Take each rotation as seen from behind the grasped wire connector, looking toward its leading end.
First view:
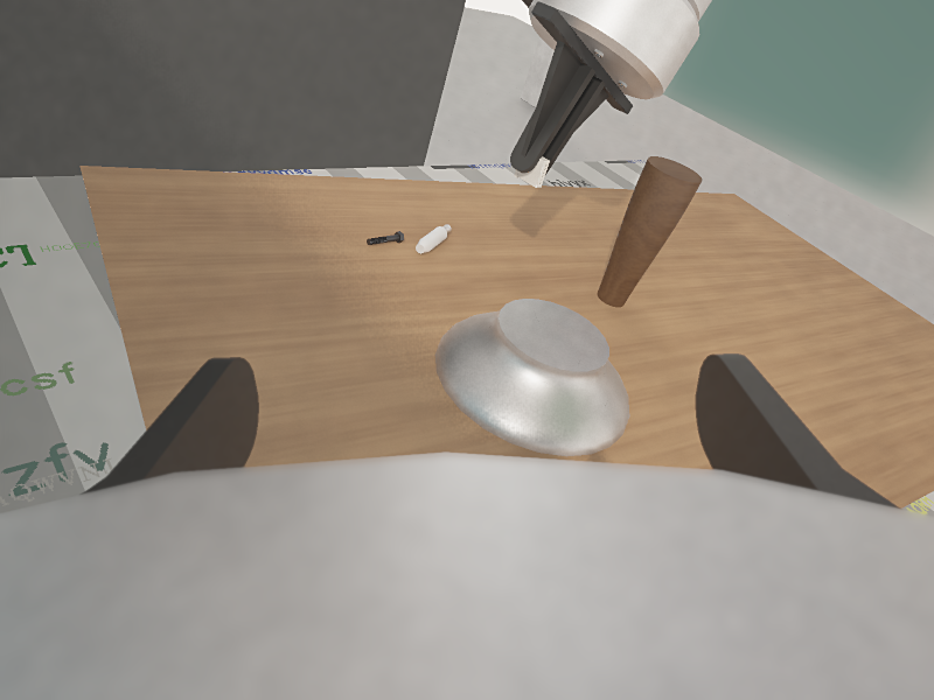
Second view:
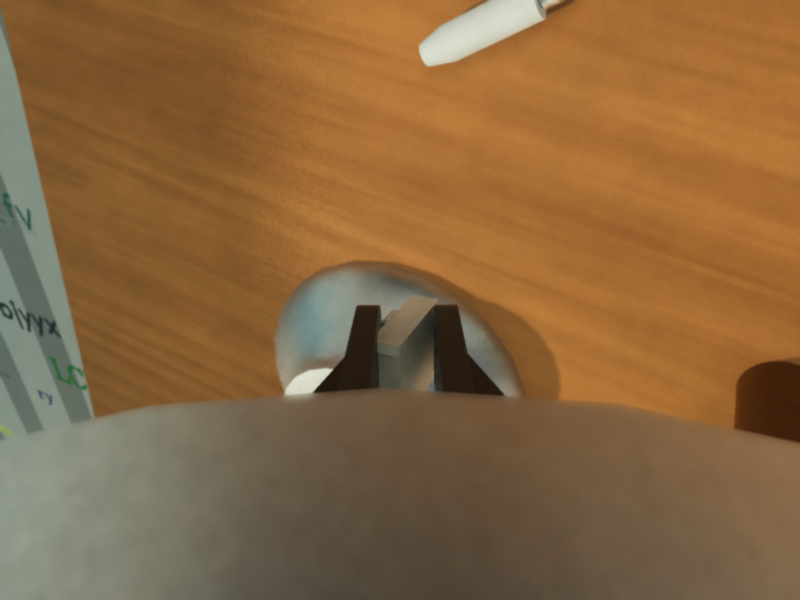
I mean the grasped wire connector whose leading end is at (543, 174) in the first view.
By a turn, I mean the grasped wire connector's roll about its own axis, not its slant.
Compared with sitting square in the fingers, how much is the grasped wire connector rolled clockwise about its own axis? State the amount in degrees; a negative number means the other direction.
24
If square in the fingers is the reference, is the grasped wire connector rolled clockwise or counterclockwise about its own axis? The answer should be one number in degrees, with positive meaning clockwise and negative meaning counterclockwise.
24
